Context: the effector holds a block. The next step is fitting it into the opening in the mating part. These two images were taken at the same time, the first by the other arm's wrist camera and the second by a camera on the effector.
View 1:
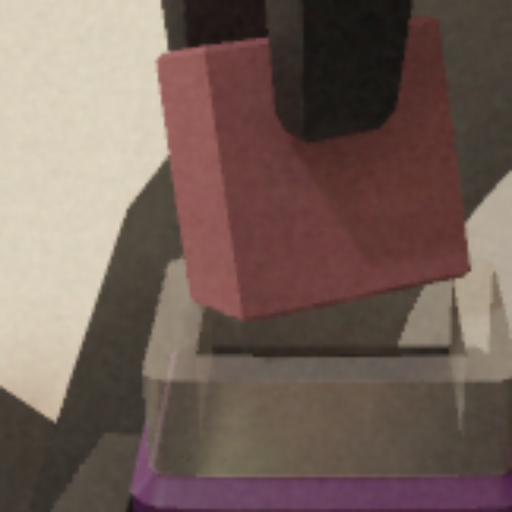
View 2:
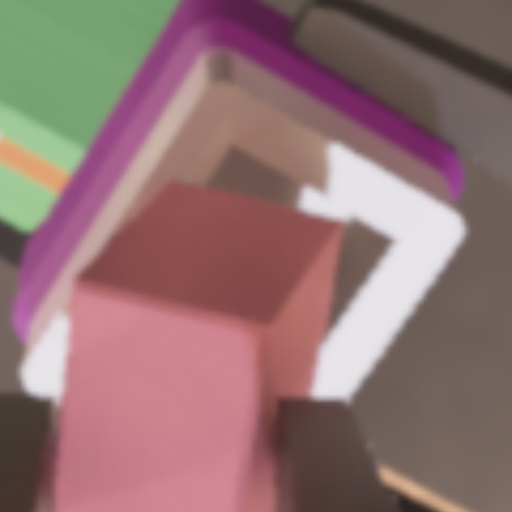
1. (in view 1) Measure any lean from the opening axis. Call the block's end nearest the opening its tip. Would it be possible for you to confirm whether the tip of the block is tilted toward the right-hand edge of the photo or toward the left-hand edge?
It is tilted toward the right-hand edge.

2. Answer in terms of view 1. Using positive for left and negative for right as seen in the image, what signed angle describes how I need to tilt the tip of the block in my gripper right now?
8°

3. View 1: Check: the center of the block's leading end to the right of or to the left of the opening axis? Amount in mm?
Left, 0.2 mm

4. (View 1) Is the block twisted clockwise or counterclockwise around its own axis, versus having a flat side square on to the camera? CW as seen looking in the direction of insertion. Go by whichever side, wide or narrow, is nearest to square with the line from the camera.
Counterclockwise

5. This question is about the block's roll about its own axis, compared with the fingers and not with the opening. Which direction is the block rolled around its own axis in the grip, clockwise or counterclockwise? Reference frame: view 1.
Clockwise

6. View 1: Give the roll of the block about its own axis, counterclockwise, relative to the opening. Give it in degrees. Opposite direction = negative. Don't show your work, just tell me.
24

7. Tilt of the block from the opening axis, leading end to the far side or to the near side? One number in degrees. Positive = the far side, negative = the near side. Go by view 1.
-16

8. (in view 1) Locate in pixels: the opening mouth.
(330, 314)

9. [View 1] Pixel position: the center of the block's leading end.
(328, 291)

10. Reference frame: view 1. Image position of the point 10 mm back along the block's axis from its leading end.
(311, 166)

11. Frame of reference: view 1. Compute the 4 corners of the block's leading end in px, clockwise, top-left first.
(199, 304), (398, 263), (463, 277), (248, 323)

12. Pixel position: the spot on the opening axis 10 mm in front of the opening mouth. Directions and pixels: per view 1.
(330, 198)

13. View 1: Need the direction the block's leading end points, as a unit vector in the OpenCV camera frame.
[0.14, 0.98, 0.11]

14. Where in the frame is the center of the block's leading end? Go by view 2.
(239, 318)

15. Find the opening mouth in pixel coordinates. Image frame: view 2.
(240, 304)

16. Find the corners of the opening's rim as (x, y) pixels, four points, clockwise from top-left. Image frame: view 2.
(231, 143), (398, 240), (247, 454), (84, 367)

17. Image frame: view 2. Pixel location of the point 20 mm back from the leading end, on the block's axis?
(152, 438)

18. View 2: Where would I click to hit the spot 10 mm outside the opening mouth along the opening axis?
(244, 365)

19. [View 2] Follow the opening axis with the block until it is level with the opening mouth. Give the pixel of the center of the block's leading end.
(238, 306)

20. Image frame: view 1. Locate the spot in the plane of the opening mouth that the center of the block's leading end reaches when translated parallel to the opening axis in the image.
(328, 314)

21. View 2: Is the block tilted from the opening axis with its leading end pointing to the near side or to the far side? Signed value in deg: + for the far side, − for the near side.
3

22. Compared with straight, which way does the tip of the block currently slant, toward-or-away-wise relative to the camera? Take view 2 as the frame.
Away from the camera

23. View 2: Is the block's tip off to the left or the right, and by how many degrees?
The right, 17°

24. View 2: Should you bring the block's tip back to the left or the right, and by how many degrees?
The left, 17°
